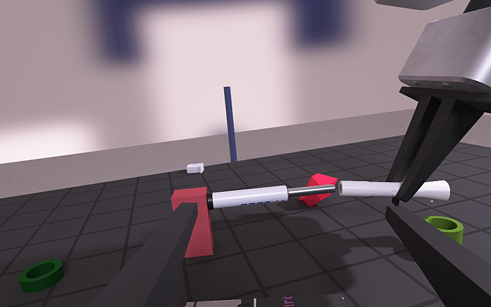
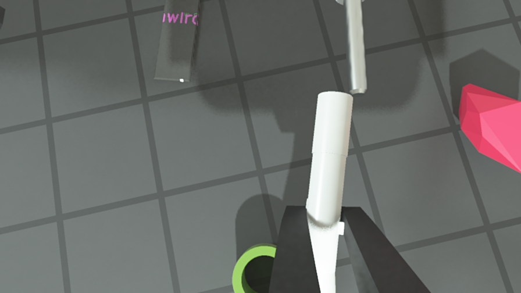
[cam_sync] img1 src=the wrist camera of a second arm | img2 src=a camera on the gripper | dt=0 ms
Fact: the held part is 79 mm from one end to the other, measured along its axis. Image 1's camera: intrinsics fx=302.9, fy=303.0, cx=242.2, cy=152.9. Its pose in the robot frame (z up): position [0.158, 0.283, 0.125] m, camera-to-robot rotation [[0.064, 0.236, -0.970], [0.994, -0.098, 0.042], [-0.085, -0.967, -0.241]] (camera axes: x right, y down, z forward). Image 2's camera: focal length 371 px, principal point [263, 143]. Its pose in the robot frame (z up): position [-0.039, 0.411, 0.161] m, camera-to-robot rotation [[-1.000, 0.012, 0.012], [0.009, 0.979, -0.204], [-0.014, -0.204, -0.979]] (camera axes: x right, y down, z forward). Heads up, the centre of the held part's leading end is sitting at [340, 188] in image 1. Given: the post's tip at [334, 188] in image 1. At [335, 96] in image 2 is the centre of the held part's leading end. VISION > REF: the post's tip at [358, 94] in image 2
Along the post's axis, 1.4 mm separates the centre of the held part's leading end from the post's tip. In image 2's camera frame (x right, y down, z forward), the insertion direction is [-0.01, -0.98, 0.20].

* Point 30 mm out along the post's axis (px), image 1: [370, 184]
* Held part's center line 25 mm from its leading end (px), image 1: [372, 189]
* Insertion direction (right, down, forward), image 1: [-0.99, 0.10, -0.04]
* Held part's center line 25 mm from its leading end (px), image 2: [328, 164]
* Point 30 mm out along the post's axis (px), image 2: [363, 175]
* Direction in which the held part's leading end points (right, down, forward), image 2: [0.12, -0.99, 0.12]
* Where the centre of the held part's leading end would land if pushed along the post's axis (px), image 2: [335, 92]
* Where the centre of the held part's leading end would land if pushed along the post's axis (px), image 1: [338, 188]
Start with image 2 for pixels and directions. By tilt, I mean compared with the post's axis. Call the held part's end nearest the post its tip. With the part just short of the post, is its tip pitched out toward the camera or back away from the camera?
Out toward the camera
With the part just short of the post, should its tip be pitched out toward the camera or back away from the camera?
Back away from the camera
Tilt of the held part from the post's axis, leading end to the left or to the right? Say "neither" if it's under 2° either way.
Right
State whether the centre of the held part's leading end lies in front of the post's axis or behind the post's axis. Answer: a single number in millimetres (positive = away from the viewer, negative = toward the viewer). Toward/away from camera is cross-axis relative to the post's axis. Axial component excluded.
-5
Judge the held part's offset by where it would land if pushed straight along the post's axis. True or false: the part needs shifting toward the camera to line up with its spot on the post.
False
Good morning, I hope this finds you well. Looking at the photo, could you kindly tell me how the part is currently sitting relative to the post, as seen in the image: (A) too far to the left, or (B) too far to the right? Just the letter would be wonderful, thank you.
A
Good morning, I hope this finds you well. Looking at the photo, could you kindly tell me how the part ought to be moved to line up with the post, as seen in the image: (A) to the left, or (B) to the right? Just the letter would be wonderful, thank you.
B
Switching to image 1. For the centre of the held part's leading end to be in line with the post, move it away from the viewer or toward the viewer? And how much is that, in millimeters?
Away, 9 mm
